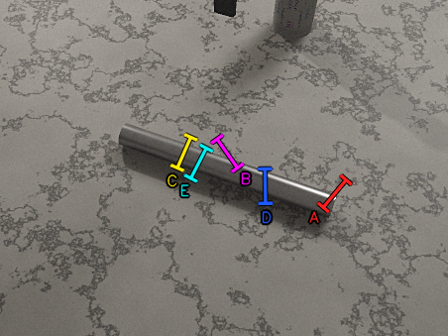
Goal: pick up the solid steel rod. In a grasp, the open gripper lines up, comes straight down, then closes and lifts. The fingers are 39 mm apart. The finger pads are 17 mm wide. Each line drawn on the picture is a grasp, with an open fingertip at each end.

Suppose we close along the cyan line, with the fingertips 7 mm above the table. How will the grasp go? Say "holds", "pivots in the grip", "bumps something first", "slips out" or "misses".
holds
